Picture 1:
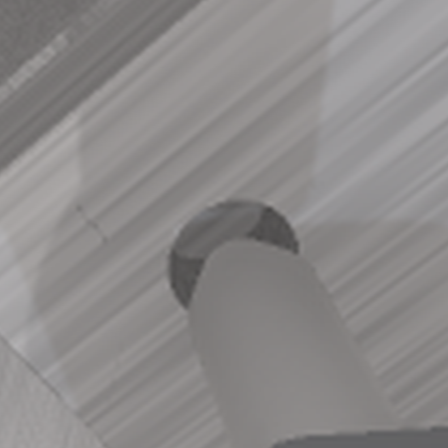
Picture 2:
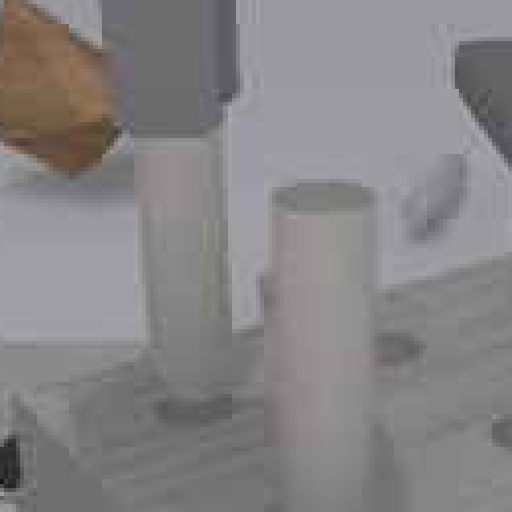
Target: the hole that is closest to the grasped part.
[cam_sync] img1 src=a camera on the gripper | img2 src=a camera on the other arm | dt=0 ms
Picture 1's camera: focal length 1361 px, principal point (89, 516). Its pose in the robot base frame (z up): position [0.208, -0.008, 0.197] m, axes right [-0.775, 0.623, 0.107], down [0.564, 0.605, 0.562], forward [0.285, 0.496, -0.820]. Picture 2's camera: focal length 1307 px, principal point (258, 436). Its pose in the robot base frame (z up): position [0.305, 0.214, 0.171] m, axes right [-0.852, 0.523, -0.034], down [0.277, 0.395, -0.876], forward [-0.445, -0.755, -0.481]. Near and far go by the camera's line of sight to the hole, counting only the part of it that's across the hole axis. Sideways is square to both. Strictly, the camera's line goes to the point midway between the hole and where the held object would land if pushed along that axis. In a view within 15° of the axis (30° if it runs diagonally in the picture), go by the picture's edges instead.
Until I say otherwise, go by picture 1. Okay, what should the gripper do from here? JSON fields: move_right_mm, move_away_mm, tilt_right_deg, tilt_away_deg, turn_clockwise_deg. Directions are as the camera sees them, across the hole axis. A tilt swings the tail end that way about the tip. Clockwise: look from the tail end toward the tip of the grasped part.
{"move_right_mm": -0.1, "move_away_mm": 0.0, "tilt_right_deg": 0, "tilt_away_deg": 0, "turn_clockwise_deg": 0}
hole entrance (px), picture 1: (233, 263)
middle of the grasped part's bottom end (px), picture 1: (240, 275)
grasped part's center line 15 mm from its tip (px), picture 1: (274, 349)
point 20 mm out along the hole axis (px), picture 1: (279, 361)
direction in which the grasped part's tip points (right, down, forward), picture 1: [-0.11, -0.56, 0.82]
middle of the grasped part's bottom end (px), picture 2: (194, 391)
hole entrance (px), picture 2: (194, 406)
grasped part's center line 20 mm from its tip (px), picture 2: (186, 271)
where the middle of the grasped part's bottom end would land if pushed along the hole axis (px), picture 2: (195, 406)
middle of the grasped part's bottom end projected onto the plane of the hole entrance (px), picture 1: (234, 264)
